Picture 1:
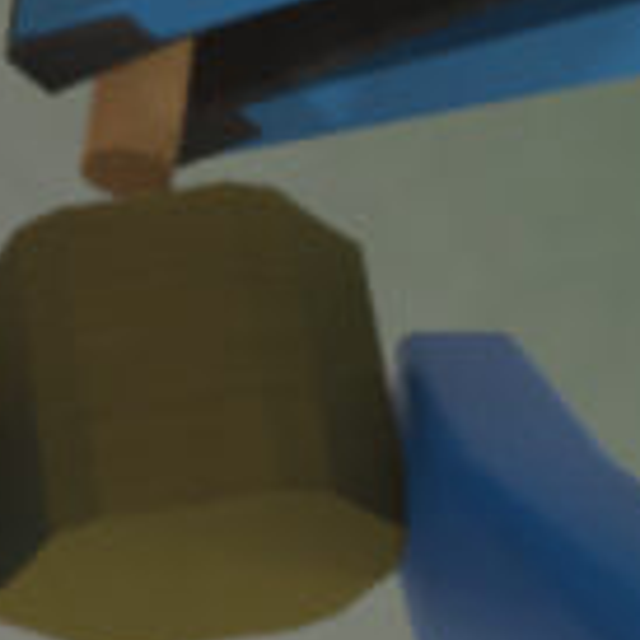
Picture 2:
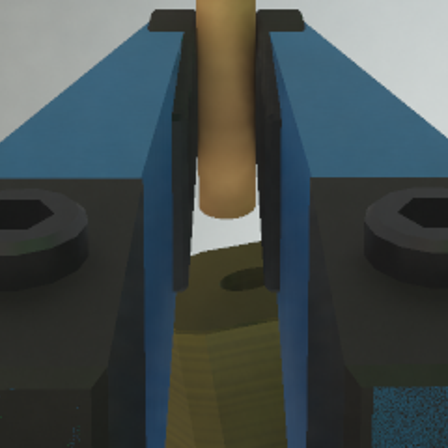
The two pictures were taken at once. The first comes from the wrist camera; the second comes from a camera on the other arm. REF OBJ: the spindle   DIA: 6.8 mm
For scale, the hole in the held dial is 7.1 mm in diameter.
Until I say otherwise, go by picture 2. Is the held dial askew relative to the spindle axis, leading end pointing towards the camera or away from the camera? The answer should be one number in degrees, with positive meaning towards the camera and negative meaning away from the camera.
-11.3

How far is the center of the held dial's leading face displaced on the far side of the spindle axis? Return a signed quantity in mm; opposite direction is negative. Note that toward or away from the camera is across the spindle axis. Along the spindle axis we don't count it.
-2.3

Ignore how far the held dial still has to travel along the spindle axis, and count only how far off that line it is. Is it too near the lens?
Yes

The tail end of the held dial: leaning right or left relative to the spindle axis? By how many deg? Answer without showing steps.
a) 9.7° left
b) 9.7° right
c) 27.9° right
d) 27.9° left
b

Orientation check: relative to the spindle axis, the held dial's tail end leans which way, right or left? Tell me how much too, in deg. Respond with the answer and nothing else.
9.7° right

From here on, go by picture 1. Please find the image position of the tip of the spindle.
(126, 173)

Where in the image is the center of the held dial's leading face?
(159, 284)

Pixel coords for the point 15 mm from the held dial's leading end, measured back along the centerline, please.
(188, 479)

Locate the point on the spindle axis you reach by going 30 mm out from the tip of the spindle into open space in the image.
(67, 559)

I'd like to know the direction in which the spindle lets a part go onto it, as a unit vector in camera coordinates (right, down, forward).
[0.13, -0.88, 0.46]

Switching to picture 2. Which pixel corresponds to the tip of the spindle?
(227, 205)

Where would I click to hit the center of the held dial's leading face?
(248, 278)

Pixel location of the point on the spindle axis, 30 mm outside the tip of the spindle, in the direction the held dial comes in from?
(228, 422)

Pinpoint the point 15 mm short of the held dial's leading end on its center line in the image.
(270, 400)

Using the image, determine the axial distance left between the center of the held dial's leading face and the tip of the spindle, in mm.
8.5

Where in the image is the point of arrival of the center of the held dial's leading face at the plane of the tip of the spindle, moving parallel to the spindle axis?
(248, 214)

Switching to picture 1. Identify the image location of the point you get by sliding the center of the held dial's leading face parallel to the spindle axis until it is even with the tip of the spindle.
(173, 183)

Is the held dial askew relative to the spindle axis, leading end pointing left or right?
Left

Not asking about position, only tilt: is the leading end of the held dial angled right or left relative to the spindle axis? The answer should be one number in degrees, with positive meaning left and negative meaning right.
14.9
